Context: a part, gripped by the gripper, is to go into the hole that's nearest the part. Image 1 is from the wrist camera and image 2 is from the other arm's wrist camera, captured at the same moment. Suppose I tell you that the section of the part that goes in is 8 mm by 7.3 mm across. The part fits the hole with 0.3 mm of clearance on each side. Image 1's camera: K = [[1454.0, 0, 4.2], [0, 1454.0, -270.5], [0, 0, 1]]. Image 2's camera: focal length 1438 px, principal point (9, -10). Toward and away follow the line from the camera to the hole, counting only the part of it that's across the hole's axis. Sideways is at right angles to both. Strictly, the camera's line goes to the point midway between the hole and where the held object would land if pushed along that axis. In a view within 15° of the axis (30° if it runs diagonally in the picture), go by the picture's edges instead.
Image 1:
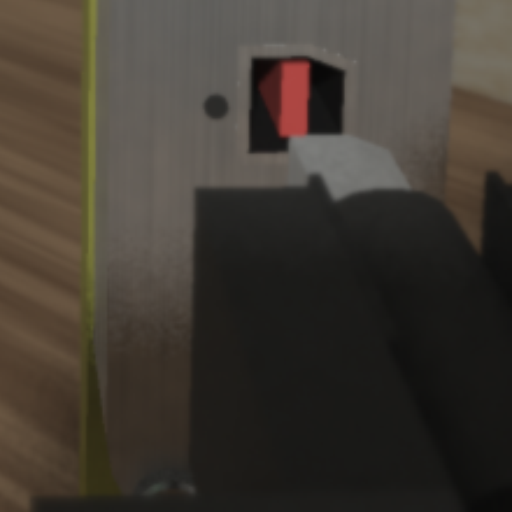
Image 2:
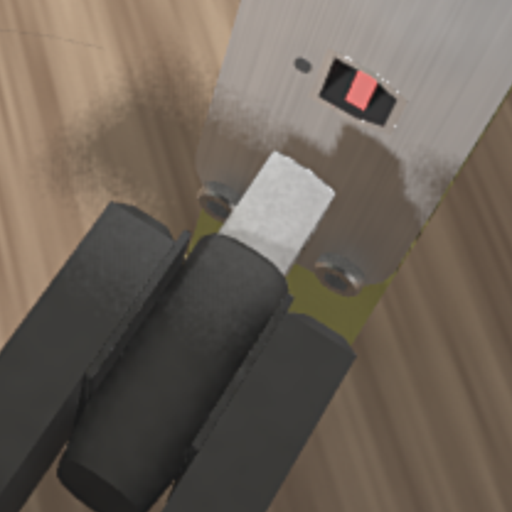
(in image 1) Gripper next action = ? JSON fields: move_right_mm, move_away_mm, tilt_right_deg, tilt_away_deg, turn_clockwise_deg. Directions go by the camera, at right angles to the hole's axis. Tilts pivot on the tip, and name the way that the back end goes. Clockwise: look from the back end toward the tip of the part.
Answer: {"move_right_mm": 0.0, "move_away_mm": 0.0, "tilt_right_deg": 0, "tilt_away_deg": 0, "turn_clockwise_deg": 0}

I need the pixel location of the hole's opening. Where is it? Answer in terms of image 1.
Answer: (296, 104)

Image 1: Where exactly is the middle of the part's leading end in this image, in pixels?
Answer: (336, 184)

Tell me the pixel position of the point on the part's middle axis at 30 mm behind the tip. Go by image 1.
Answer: (473, 460)

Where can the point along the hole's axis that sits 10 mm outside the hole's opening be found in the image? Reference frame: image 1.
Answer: (325, 162)

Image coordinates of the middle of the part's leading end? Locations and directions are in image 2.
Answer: (299, 185)

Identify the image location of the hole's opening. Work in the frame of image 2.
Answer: (358, 95)

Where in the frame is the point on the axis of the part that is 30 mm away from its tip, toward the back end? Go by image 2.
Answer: (146, 418)

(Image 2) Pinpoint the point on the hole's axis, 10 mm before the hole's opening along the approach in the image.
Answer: (314, 161)

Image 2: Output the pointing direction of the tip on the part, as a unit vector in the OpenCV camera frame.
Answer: [0.57, -0.66, 0.48]

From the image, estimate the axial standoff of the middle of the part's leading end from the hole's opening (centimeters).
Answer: 1.3 cm

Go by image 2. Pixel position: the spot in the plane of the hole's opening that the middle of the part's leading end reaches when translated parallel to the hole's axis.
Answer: (358, 95)

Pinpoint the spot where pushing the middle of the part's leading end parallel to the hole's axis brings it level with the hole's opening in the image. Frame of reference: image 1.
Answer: (296, 104)
